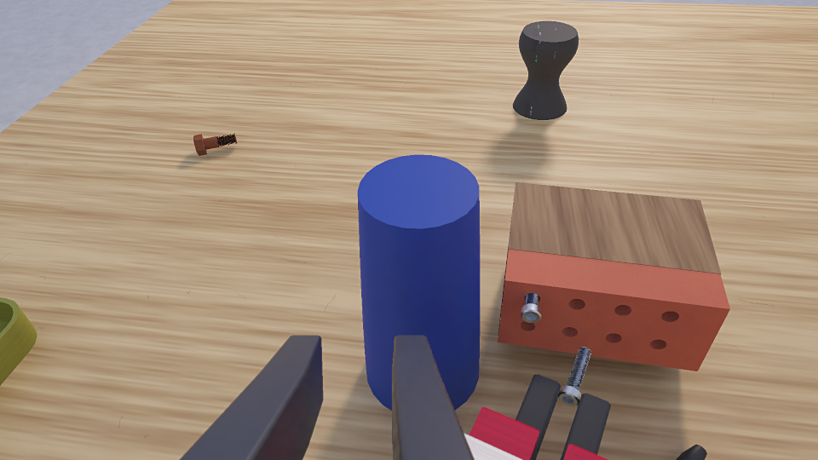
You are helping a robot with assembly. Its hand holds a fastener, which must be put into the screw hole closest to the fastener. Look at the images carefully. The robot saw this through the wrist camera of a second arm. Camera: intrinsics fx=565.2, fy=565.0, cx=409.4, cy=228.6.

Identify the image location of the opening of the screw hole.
(570, 332)
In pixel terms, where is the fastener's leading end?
(585, 350)
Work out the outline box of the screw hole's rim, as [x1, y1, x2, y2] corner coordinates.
[562, 327, 577, 336]
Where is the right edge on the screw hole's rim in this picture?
(577, 332)
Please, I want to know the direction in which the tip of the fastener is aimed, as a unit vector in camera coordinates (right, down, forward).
[0.46, -0.60, 0.65]
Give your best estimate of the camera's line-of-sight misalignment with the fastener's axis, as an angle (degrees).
51 degrees
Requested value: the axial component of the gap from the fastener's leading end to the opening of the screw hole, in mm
9.5 mm
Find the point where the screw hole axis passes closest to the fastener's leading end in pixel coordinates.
(570, 350)
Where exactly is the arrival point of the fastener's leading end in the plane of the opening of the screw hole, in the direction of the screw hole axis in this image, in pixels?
(584, 331)
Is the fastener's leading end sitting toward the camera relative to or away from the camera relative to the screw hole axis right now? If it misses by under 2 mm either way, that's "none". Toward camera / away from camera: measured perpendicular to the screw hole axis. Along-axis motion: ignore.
none
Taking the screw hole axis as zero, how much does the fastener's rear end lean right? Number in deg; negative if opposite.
-15
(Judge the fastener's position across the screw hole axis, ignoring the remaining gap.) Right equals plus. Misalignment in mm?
5.8 mm
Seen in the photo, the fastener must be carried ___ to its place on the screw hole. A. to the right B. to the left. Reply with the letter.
B
